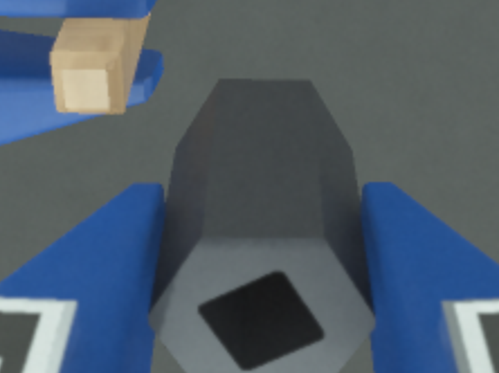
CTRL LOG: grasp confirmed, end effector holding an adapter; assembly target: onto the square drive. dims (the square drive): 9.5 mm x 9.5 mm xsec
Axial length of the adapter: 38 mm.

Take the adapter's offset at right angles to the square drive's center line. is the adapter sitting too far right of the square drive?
yes
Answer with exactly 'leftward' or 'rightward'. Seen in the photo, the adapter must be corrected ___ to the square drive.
leftward
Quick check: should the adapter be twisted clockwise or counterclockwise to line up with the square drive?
clockwise
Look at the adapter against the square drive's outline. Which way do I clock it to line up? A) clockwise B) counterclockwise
A
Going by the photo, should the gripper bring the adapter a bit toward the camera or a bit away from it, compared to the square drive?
A bit toward the camera, 3.2 mm.
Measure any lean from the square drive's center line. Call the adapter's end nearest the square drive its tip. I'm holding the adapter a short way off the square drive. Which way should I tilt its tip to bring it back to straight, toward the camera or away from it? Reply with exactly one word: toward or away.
toward
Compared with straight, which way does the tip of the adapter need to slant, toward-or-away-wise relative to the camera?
Toward the camera
